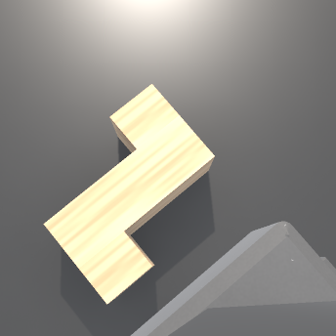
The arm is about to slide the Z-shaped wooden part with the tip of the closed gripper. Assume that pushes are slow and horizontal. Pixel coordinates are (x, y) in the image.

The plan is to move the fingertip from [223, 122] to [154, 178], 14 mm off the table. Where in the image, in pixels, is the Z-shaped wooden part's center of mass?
[133, 194]

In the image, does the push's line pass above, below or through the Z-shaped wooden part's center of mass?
Through it

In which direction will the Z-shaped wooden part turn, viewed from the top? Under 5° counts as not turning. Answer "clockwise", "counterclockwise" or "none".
none
